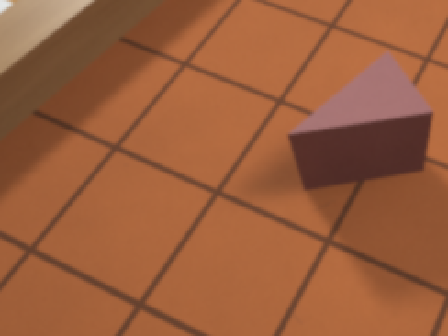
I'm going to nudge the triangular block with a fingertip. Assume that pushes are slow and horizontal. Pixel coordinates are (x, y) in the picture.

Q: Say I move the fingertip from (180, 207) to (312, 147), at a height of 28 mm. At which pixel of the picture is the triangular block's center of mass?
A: (371, 130)

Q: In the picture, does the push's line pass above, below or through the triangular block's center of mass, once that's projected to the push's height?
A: Through it

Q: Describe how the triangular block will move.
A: It slides along with almost no turn.
